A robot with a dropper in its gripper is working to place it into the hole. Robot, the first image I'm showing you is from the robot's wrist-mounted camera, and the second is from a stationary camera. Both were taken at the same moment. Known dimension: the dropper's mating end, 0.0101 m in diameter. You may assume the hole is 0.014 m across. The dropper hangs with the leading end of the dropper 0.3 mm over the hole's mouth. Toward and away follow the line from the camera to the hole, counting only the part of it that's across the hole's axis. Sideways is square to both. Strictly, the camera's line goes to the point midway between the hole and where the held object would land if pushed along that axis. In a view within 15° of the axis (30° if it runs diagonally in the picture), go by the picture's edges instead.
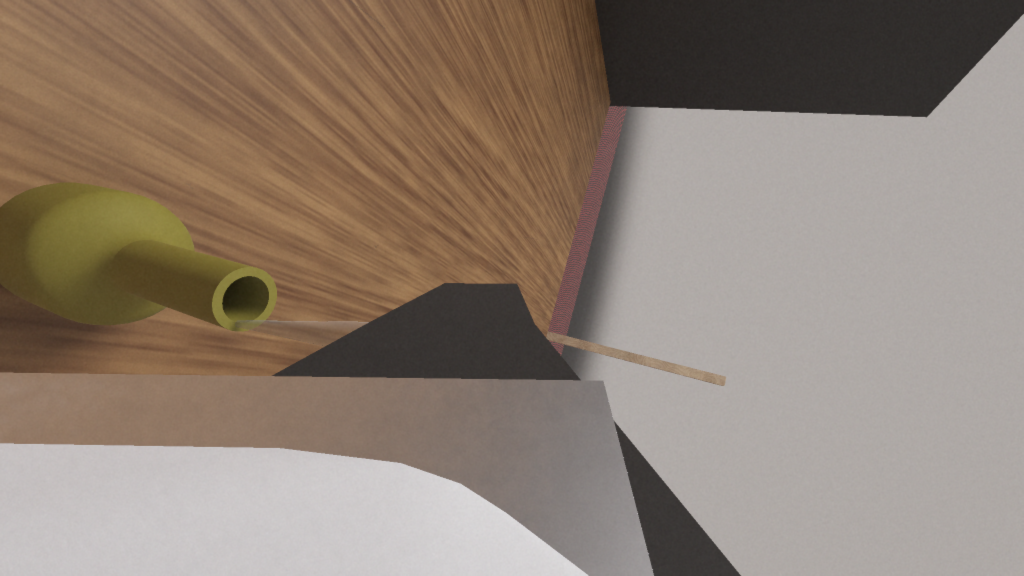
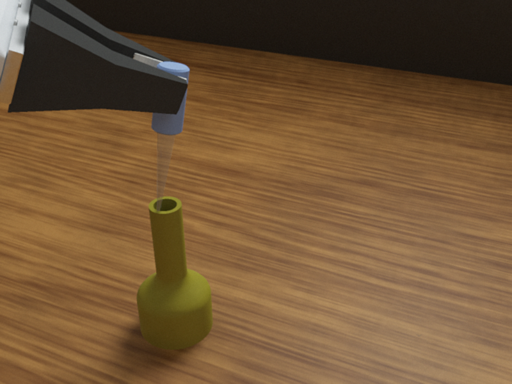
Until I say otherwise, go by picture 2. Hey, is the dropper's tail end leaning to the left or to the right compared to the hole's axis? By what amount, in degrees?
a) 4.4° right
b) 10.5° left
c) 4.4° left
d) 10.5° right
d
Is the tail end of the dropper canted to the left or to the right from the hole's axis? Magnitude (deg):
10.5° right
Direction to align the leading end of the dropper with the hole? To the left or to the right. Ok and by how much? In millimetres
4 mm right
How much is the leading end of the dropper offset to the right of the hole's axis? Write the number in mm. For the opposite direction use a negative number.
-4
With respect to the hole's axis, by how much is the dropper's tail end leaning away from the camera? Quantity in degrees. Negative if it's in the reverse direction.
3.8
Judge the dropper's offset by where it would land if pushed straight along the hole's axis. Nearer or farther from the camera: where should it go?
farther
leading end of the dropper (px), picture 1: [238, 323]
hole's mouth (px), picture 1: [246, 299]
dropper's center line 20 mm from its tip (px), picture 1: [296, 330]
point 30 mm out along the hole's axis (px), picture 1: [321, 323]
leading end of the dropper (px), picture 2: [158, 210]
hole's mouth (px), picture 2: [165, 204]
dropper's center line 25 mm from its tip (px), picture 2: [162, 171]
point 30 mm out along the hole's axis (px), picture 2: [160, 159]
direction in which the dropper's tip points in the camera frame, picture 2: [-0.16, 0.89, 0.42]
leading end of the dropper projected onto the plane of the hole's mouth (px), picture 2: [158, 211]
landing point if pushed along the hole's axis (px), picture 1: [237, 323]
